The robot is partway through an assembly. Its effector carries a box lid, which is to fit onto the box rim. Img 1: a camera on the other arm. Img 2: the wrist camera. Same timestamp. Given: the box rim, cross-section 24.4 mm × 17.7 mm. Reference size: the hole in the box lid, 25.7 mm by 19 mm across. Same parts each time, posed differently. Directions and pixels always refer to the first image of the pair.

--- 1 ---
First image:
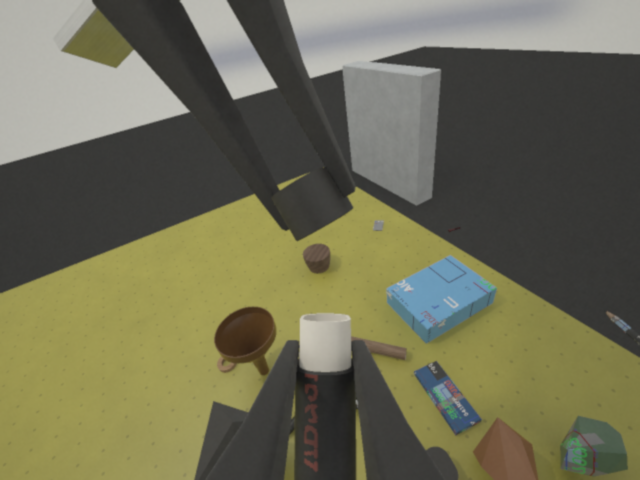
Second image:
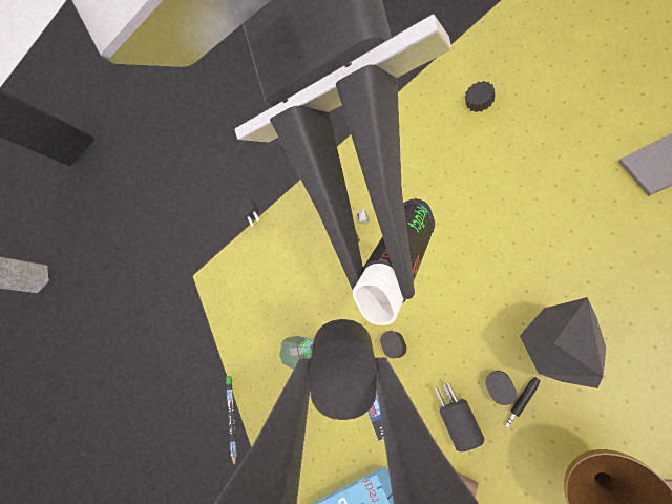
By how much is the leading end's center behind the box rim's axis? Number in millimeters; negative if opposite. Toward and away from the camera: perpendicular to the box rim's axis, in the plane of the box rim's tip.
-3
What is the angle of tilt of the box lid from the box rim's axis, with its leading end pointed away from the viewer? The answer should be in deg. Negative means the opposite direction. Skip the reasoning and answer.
11.8
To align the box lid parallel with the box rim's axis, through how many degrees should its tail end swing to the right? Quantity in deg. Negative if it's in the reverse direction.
29.6

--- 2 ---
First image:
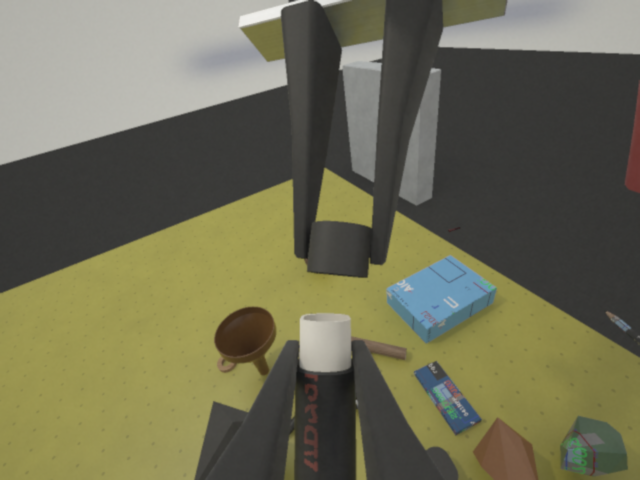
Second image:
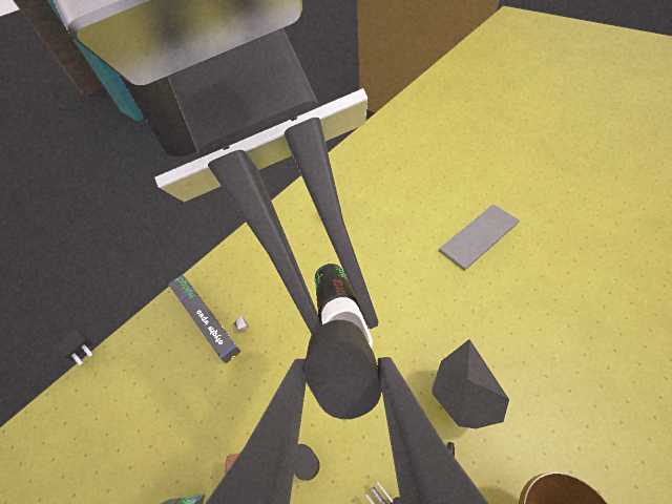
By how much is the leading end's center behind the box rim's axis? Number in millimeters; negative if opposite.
-1
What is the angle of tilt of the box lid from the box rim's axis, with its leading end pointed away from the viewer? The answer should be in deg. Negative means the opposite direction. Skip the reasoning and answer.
-0.2
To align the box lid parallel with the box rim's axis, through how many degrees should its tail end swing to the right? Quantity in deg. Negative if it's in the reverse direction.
-6.0

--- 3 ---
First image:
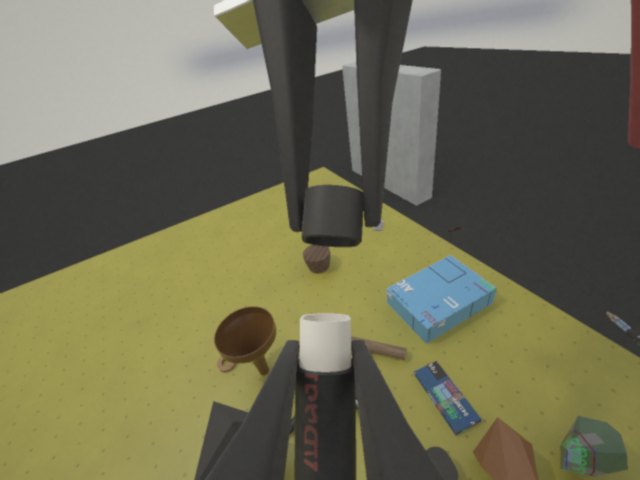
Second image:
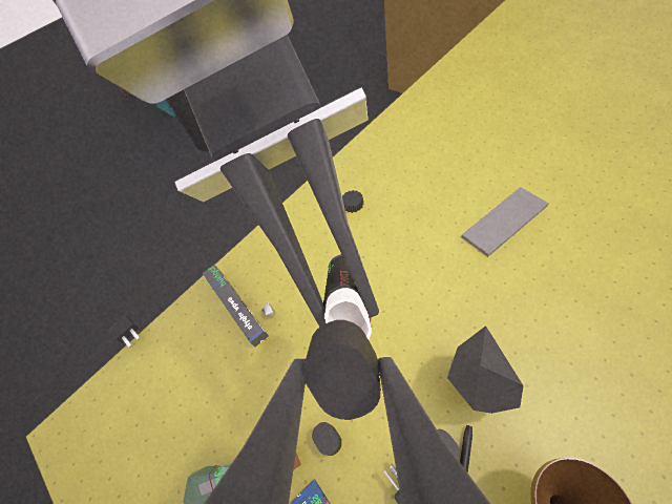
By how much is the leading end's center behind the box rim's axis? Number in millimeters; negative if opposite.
-1
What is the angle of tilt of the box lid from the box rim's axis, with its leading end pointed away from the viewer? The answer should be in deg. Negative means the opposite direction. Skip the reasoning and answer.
-1.7
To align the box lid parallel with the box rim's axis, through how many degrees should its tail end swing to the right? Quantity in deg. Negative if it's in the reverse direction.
-4.2
